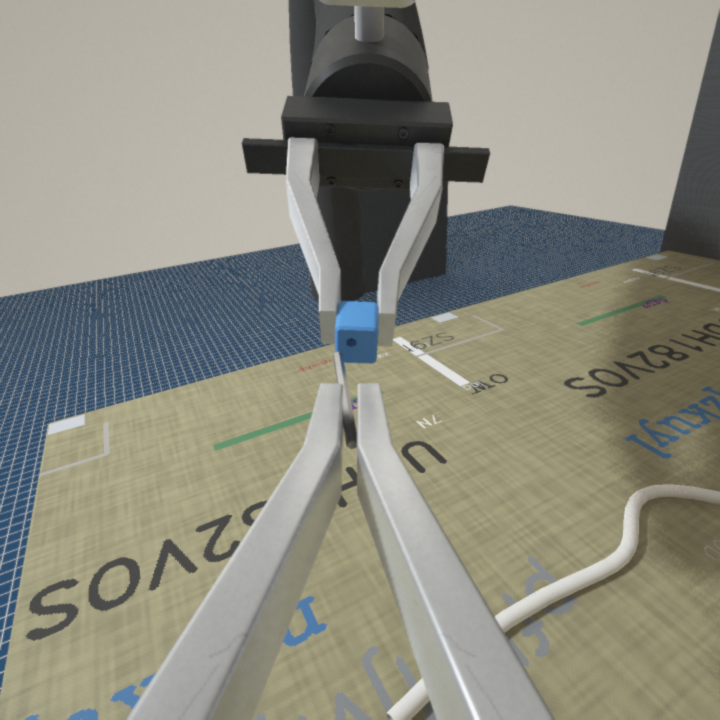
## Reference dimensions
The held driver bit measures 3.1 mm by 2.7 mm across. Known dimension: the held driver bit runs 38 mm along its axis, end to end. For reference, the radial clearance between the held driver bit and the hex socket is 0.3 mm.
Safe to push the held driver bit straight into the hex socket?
No. Swing the held driver bit's rear end 9° to the left and 4° further from the camera, pivoting on its tip. Twist it 9° anticlockwise, as seen from its rear end. Shift the held driver bit 4 mm to the right and 1 mm nearer to the camera. Then push it straight in.
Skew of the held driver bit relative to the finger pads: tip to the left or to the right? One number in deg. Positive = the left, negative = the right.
7
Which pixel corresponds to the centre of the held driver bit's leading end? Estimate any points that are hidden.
x=337, y=355
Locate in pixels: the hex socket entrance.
x=351, y=342
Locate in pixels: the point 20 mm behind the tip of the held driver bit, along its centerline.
x=344, y=396
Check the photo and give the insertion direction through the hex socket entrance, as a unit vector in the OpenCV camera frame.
[0.03, -0.61, 0.79]
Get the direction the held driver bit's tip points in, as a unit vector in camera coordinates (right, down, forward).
[-0.13, -0.56, 0.82]
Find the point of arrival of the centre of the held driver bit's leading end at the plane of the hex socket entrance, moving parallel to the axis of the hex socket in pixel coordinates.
x=339, y=343
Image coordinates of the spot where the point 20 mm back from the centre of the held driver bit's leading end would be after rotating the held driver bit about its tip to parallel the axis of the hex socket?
x=332, y=399
